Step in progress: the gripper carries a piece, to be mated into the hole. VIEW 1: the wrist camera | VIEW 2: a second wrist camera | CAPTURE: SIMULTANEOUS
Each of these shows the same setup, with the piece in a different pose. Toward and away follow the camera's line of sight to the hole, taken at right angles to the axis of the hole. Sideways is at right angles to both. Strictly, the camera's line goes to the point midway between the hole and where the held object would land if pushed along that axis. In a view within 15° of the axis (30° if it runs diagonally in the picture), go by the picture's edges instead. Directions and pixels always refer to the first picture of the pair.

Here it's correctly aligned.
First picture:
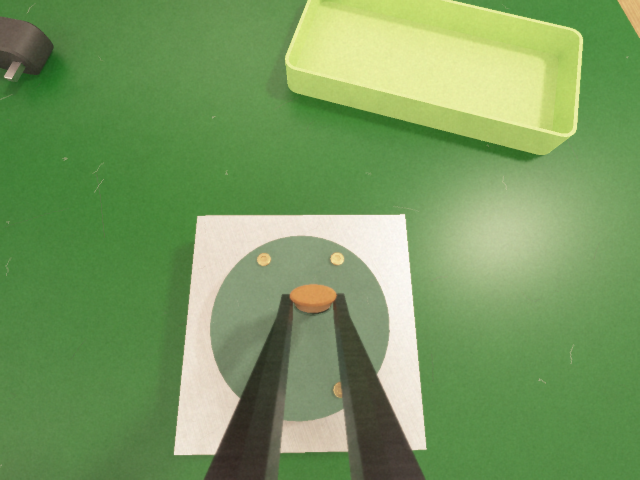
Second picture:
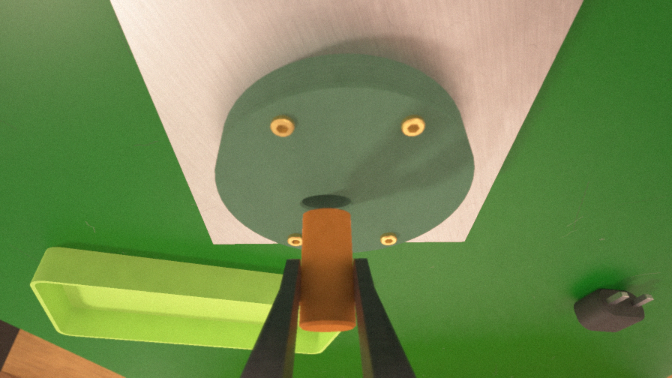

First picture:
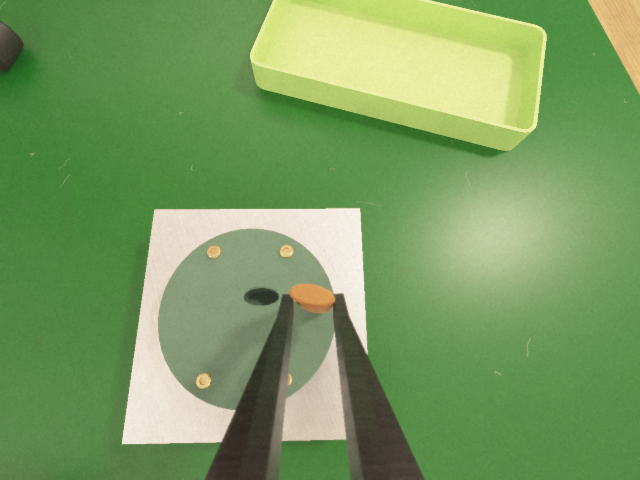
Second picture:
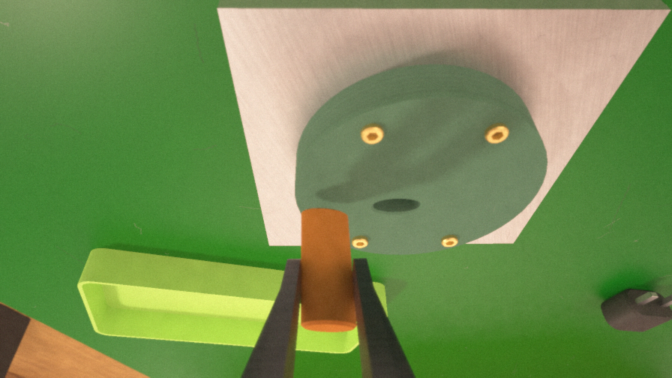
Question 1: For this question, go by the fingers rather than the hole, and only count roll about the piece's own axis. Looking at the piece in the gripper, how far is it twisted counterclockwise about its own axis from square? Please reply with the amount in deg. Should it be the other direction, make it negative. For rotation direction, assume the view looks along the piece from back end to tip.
-13
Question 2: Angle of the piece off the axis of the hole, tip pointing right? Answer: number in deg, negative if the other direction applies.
+2
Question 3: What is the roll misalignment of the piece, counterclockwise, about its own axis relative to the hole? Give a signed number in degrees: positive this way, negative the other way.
-13
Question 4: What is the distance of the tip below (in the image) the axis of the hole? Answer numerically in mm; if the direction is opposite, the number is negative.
+4.2
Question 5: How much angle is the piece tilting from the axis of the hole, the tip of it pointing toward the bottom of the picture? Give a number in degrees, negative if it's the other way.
0

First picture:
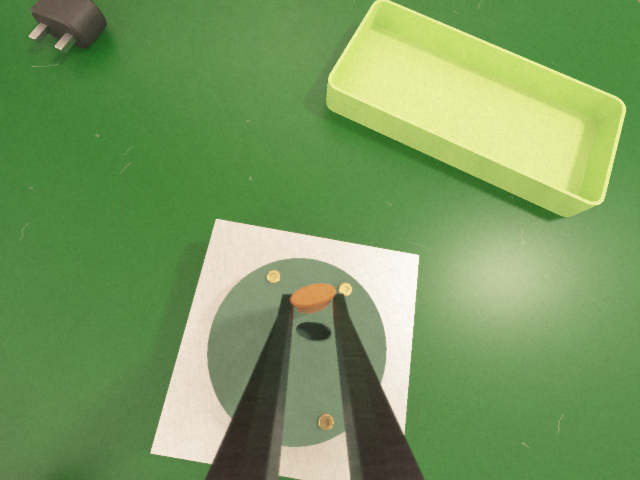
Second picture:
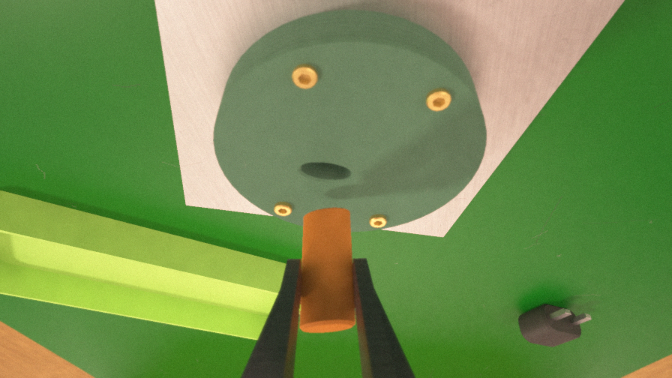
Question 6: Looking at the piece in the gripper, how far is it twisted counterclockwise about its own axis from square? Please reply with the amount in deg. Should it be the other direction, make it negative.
+13
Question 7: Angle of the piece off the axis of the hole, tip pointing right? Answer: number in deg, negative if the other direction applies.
+2
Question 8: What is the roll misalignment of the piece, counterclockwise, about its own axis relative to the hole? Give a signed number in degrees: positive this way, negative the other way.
+24
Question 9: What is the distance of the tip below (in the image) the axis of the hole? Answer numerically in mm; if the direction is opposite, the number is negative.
-12.2
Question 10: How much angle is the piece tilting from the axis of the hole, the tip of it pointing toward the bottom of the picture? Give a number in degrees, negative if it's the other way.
0

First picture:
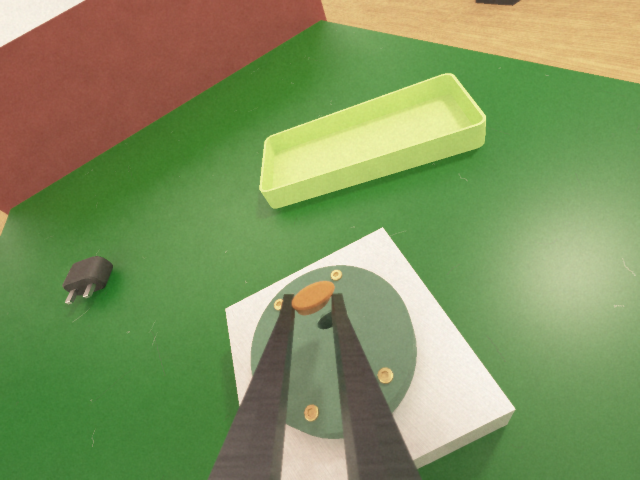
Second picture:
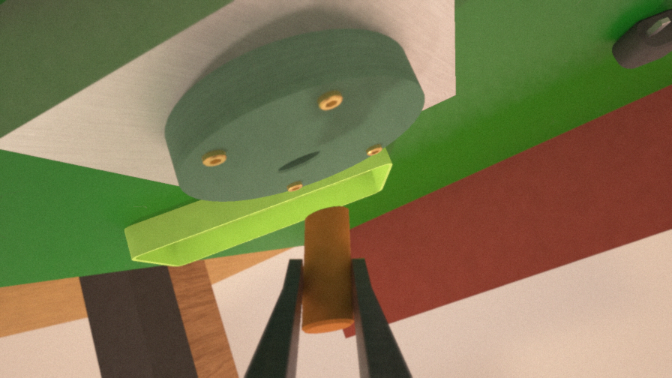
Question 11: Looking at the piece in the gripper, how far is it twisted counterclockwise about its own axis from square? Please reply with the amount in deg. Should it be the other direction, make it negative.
+27
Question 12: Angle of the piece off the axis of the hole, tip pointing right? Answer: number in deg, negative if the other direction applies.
-3
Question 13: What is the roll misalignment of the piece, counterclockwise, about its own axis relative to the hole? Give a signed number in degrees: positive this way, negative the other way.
+4
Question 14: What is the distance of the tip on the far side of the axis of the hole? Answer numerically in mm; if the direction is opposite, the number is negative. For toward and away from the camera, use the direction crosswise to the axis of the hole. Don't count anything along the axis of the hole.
-0.6
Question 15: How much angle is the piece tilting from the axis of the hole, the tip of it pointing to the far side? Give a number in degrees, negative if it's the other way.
+31

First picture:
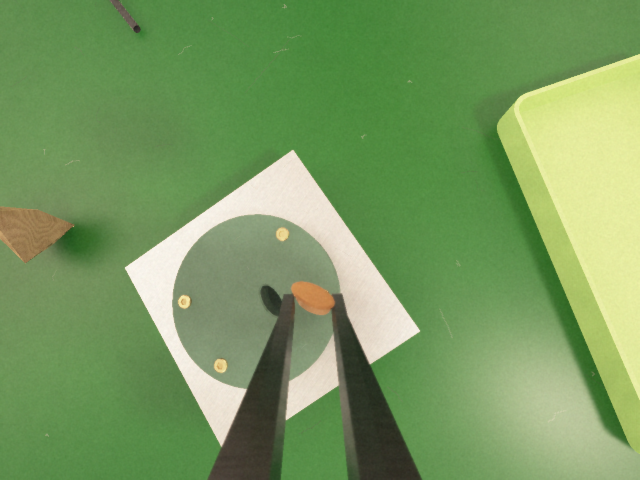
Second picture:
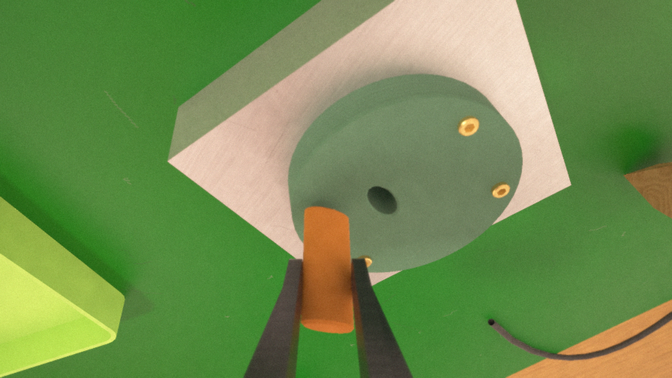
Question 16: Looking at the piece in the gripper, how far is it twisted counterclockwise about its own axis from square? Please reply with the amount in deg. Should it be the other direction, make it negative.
-25
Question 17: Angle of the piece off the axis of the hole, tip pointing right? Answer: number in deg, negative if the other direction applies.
-8
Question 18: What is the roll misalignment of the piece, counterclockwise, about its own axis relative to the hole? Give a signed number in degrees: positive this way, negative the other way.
+32
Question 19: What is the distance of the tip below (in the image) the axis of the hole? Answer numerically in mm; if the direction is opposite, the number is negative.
+1.3
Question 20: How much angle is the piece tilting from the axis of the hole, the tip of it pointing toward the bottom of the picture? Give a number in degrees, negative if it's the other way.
+9
